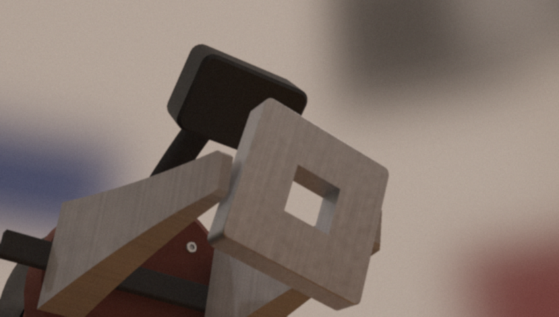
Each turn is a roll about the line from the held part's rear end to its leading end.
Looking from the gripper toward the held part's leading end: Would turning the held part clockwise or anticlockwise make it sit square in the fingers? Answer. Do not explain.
clockwise
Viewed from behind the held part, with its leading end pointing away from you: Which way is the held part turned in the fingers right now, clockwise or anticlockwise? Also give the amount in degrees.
anticlockwise, 10.4°
